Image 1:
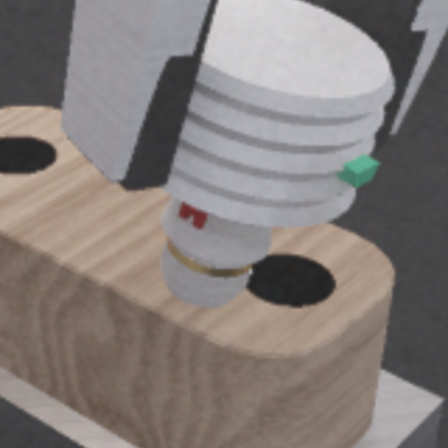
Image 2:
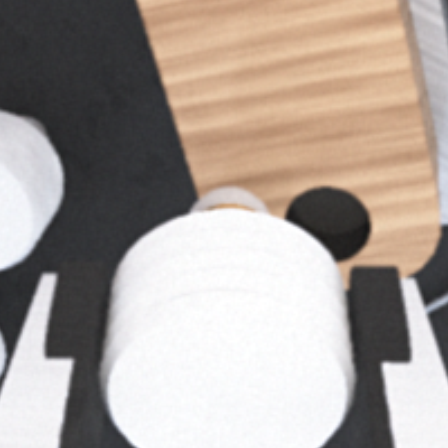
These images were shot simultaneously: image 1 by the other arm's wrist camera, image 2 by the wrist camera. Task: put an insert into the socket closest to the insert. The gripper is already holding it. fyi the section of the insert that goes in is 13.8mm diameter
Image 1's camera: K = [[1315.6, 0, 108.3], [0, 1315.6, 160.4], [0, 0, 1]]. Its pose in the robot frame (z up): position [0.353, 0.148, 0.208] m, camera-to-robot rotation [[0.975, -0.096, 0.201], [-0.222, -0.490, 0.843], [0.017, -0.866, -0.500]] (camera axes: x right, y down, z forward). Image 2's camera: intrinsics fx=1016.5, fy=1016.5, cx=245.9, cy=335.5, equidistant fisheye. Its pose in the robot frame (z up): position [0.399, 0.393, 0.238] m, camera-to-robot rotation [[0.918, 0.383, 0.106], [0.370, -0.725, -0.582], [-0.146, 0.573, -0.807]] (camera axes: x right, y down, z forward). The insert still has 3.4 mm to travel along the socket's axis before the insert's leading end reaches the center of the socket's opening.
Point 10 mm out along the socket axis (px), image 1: [293, 227]
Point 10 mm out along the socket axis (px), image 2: [322, 255]
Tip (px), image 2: [229, 213]
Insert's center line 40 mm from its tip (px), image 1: [268, 60]
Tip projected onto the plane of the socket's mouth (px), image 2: [232, 204]
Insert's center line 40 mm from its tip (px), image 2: [227, 381]
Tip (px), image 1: [198, 286]
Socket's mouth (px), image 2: [327, 225]
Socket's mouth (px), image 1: [288, 279]
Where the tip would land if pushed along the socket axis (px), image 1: [197, 304]
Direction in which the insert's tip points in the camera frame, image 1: [-0.21, 0.84, 0.50]

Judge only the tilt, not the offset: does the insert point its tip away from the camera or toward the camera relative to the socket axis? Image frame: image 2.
Toward

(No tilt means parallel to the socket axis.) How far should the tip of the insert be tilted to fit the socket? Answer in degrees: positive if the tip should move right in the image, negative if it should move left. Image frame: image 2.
+10°

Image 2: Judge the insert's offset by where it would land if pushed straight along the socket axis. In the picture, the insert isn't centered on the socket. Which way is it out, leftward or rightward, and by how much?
Leftward, 16.6 mm

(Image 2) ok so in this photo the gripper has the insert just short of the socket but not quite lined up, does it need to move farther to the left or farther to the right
farther to the right

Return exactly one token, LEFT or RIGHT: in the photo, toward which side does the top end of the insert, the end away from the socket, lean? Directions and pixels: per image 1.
RIGHT

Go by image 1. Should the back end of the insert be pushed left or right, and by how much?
Left, 11°

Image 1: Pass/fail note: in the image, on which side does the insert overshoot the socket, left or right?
Left
